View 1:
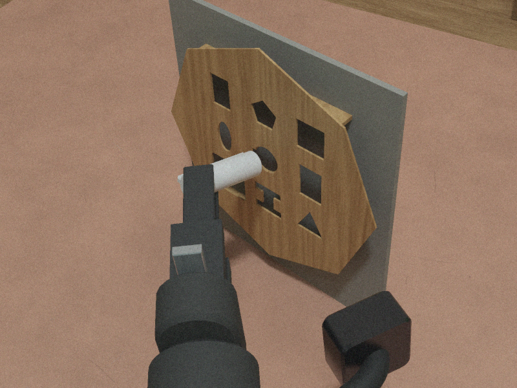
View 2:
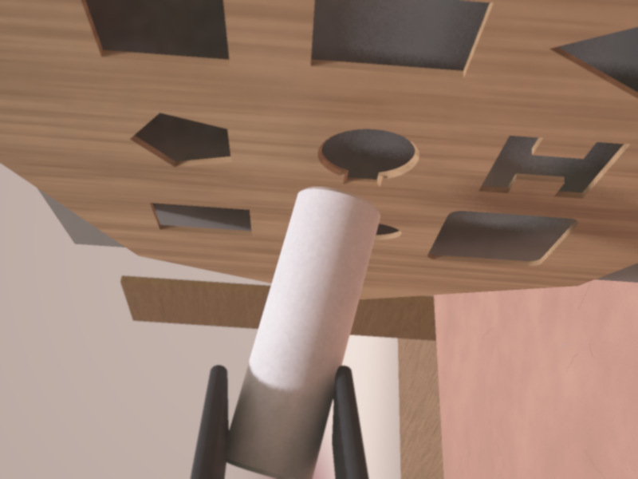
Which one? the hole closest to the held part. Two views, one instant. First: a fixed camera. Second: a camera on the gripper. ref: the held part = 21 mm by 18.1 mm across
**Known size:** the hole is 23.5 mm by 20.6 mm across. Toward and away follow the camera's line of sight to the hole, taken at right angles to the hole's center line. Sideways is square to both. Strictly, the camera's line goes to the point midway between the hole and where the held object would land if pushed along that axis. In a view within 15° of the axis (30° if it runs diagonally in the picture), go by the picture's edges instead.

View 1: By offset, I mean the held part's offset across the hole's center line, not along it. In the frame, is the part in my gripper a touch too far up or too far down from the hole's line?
up
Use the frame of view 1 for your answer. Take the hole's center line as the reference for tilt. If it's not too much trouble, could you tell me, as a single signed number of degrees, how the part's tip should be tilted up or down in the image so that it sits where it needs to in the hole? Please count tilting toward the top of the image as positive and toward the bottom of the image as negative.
+14°
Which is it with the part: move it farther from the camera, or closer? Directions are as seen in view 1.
Move it farther from the camera, 4.8 mm.
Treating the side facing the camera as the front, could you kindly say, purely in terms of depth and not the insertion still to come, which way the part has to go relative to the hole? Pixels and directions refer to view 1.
Toward the back
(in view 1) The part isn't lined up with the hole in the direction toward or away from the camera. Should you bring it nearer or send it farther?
Farther
